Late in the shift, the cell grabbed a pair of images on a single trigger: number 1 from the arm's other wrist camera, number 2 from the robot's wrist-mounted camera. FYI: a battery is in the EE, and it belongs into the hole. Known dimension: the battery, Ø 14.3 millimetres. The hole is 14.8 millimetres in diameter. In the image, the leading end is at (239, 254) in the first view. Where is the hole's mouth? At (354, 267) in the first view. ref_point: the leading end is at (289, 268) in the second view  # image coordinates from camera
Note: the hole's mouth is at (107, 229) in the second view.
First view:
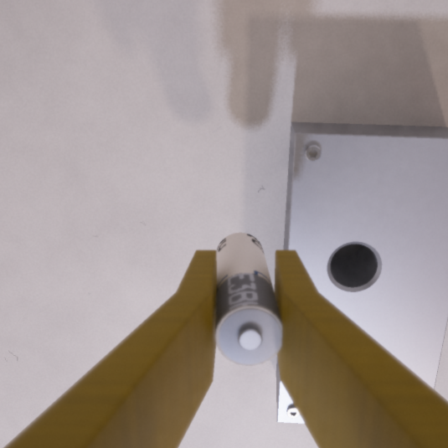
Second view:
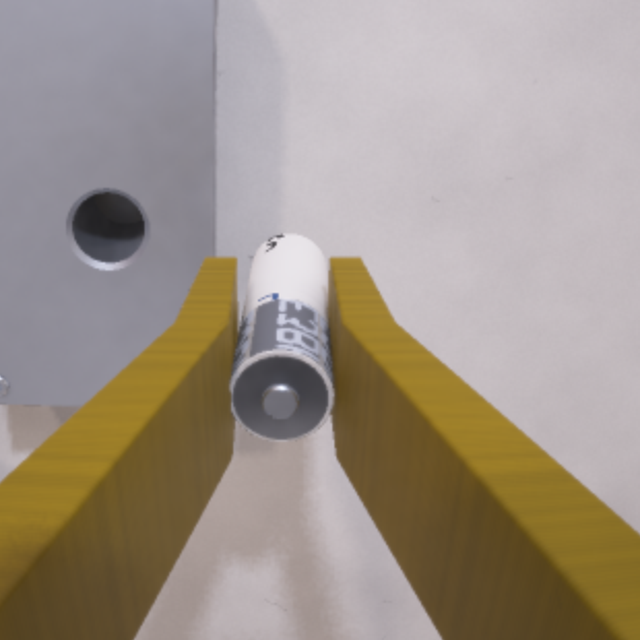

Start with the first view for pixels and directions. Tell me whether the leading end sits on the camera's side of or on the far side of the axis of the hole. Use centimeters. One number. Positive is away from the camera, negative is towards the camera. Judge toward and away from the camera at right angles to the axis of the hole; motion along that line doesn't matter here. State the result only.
-1.23

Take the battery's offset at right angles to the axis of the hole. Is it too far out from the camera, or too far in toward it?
Too far in toward the camera, 12.3 mm.

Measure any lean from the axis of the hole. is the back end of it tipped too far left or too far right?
right

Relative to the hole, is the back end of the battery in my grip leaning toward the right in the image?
Yes

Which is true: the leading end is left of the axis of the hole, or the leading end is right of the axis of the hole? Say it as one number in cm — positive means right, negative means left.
-3.40

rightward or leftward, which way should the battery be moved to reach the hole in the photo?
rightward

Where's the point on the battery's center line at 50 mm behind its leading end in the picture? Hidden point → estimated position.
(249, 337)

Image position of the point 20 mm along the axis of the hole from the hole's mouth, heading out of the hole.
(365, 294)

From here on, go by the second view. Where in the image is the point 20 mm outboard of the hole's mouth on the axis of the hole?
(91, 263)

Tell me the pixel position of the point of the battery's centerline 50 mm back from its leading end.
(280, 399)

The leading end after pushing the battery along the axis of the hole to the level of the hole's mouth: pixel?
(286, 255)

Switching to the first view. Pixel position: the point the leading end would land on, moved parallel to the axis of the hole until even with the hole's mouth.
(241, 246)

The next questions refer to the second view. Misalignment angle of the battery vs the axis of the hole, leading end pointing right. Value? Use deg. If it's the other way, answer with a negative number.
5.6

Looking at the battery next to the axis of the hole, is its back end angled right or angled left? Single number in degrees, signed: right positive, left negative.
-5.6
